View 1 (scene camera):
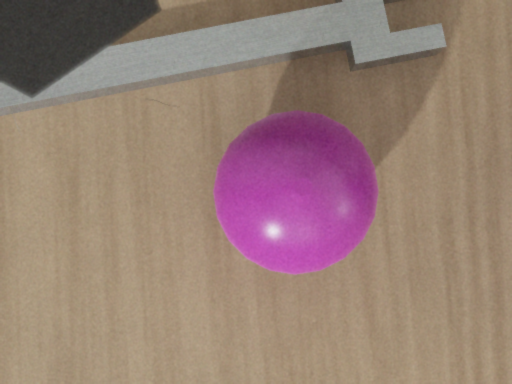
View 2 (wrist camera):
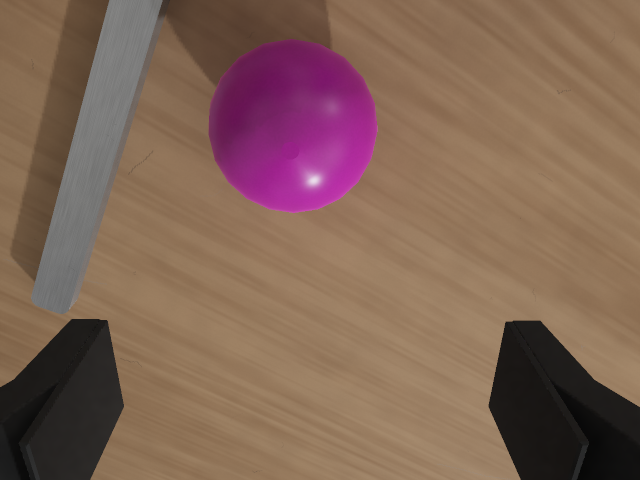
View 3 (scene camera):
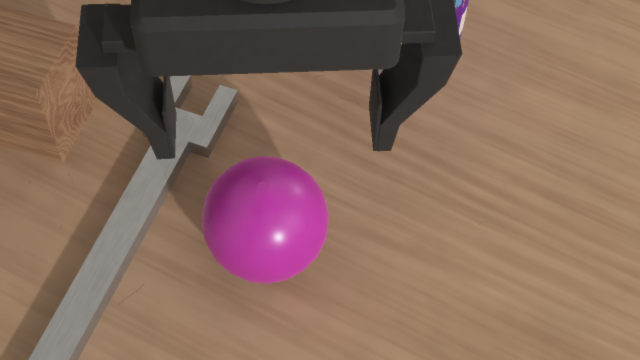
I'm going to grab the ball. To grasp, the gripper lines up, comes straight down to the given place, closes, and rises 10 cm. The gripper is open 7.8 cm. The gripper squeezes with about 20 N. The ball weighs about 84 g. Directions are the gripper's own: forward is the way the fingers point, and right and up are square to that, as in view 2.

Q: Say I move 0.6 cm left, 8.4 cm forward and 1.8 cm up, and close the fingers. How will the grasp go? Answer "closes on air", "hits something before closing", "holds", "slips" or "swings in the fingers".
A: slips
